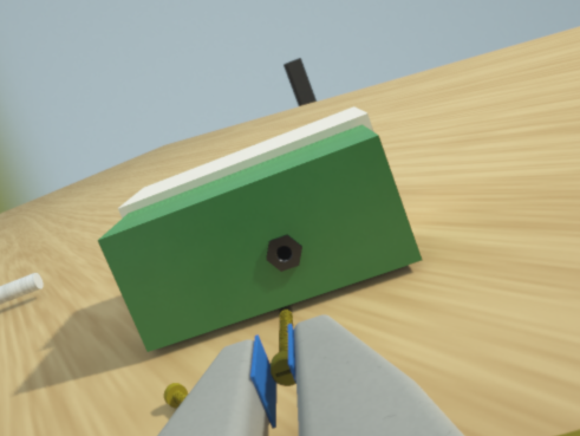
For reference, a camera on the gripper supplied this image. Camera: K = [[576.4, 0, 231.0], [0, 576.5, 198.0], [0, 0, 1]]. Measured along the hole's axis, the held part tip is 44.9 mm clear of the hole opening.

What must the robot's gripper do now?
It's lined up and straight, so push it straight in.
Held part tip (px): (286, 316)
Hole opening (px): (284, 253)
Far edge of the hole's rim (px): (284, 260)
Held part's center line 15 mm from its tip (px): (286, 348)
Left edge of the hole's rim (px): (276, 253)
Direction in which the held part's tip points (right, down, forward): [0.09, -0.21, 0.97]
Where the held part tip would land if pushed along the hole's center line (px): (285, 253)
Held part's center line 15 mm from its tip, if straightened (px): (286, 348)
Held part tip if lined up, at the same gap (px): (283, 316)
